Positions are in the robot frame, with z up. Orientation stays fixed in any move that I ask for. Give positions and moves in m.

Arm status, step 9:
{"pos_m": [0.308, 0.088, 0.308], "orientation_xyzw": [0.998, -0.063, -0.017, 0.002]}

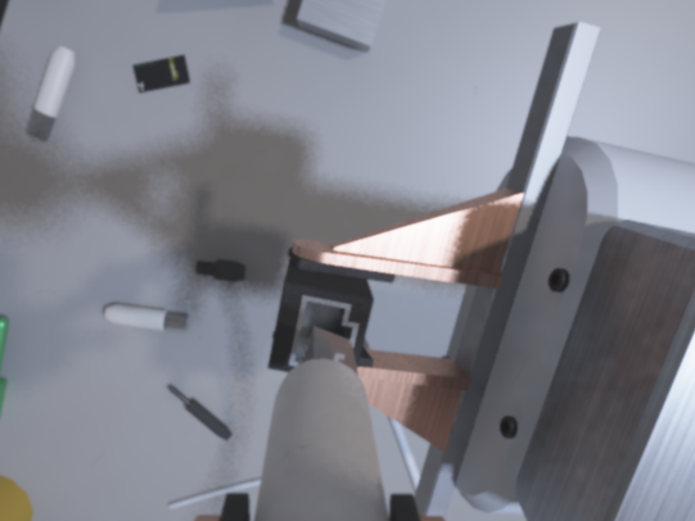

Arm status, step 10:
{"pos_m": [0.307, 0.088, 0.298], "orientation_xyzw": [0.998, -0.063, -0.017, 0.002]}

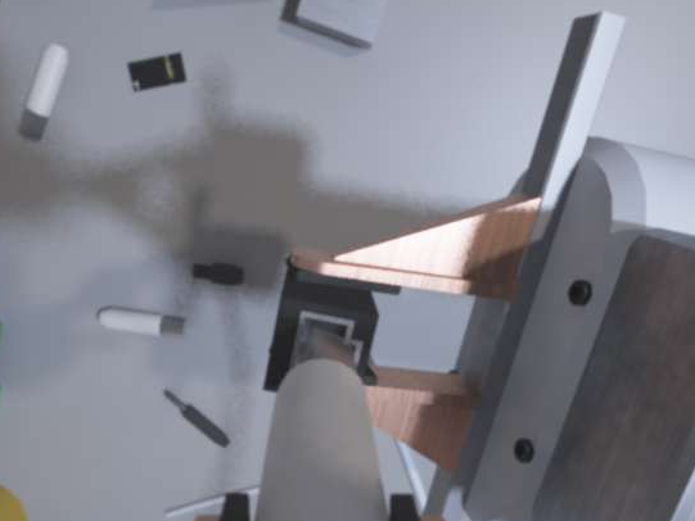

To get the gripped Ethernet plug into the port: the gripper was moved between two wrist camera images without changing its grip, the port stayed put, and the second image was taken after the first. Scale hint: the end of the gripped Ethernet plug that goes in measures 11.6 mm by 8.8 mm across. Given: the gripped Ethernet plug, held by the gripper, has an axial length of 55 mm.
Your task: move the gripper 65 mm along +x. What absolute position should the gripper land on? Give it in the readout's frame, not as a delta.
[0.372, 0.088, 0.298]
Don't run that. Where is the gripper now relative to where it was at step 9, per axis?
[-0.001, 0.000, -0.010]
